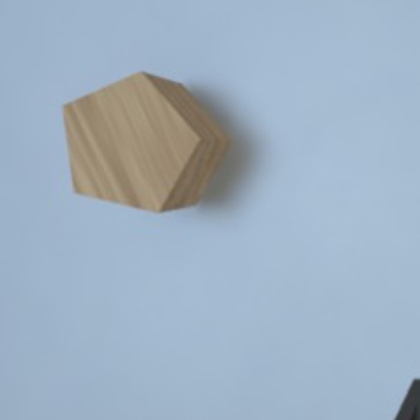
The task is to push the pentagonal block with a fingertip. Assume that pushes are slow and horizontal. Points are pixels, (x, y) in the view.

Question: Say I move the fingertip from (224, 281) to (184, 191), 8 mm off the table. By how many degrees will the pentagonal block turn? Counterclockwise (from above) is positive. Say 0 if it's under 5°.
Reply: 0
